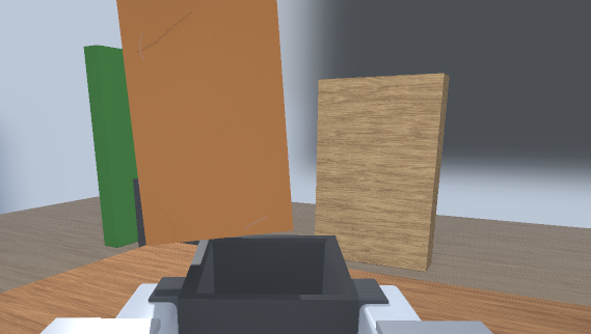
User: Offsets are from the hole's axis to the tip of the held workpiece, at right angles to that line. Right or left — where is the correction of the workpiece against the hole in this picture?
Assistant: Right
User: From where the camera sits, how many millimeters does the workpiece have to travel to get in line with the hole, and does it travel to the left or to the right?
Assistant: 14.4 mm, to the right
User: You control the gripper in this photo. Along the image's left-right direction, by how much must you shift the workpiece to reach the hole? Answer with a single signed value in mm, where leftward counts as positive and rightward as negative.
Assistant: -14.4 mm
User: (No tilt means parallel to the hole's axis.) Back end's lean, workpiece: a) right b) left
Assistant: b
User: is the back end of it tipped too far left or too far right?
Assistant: left
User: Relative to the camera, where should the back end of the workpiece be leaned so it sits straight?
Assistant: Toward the camera
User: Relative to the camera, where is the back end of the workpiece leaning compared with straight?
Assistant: Away from the camera
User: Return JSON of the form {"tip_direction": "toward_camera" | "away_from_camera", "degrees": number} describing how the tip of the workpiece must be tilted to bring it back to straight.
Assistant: {"tip_direction": "away_from_camera", "degrees": 14}
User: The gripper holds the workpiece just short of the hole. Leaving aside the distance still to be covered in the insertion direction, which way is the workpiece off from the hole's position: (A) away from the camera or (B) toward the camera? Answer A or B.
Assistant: B
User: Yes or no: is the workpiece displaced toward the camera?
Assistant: Yes
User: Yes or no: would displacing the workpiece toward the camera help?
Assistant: No
